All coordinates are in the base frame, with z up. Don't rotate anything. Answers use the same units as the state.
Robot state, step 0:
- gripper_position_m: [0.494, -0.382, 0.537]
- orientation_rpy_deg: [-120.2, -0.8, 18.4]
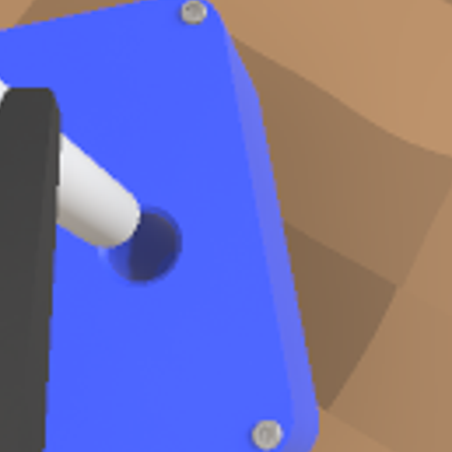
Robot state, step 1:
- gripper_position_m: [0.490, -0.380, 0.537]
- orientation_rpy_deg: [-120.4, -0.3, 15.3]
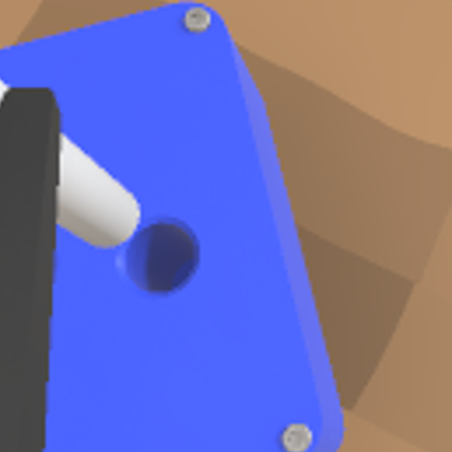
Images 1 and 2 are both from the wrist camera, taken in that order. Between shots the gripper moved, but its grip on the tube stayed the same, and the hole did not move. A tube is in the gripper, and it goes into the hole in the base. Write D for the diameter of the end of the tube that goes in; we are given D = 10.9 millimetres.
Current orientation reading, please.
[-120.4, -0.3, 15.3]

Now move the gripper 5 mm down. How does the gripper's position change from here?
[0.000, 0.000, -0.005]
